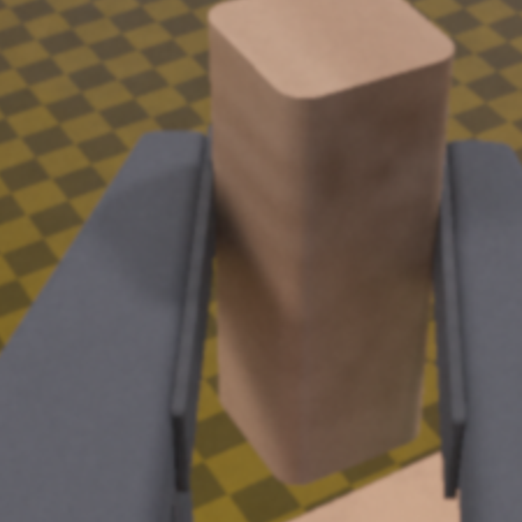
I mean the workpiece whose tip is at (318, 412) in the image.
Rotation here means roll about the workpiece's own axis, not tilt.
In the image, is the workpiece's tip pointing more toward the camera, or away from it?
Away

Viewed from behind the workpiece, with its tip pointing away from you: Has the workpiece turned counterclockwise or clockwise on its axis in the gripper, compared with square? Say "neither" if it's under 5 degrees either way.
Counterclockwise

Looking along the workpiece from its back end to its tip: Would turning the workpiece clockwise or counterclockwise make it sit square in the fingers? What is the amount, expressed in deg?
31 degrees clockwise
